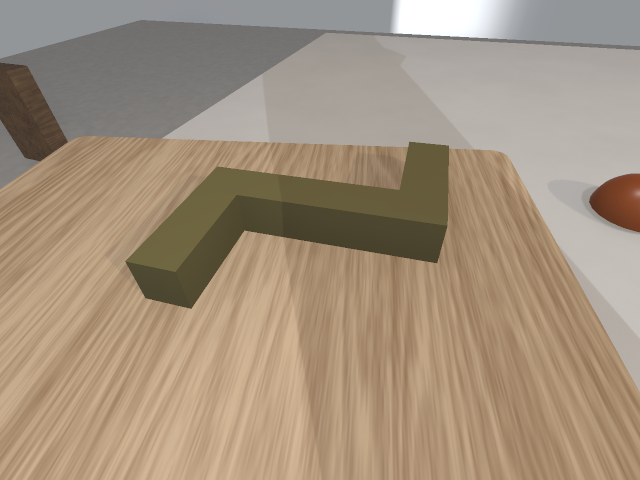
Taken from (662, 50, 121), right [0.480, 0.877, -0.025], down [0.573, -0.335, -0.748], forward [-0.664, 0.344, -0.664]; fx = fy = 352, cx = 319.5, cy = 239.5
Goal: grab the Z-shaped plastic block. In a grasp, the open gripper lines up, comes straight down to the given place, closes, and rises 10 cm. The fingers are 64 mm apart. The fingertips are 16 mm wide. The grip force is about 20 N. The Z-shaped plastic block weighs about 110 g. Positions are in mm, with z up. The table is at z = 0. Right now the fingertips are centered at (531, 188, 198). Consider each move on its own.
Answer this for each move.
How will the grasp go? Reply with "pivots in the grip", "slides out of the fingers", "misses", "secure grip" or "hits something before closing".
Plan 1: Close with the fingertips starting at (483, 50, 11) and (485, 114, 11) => slides out of the fingers
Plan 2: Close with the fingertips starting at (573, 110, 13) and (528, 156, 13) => secure grip
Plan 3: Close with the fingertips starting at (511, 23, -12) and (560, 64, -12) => hits something before closing
